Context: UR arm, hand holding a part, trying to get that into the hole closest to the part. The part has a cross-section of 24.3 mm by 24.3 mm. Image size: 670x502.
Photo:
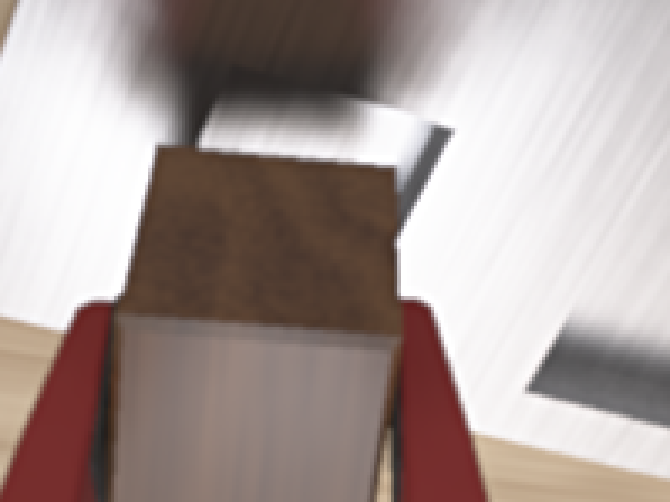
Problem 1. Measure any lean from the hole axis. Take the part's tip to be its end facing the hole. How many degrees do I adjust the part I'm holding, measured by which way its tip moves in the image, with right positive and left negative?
-2°

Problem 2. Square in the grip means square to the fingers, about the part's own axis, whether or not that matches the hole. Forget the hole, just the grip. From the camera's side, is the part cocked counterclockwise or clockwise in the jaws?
clockwise

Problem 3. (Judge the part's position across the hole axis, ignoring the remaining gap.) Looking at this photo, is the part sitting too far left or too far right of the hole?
It's sitting too far left.

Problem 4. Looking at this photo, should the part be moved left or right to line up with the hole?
It should be moved right.

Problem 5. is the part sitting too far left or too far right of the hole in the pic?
too far left

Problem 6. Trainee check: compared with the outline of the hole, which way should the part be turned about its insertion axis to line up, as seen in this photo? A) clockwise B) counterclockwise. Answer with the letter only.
A

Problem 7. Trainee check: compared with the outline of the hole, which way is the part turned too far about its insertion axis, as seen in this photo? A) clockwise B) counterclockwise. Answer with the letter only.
B

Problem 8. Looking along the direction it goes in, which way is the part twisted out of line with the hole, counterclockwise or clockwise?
It's twisted 15° counterclockwise out of line.

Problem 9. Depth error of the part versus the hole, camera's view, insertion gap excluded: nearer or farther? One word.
farther

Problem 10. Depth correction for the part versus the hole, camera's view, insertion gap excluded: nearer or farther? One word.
nearer

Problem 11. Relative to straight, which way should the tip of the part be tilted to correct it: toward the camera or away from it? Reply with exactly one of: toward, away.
toward

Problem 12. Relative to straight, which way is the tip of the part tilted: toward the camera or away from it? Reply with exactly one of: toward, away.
away
